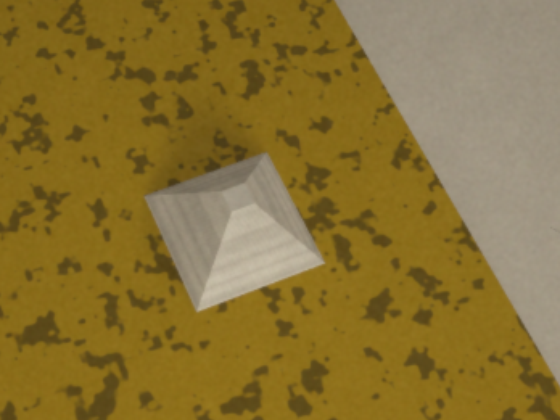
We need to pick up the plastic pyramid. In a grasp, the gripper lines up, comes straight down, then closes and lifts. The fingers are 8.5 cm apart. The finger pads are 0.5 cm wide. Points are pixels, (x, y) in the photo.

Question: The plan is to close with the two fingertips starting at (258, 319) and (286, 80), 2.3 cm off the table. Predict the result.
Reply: The fingers miss it, and close on air.
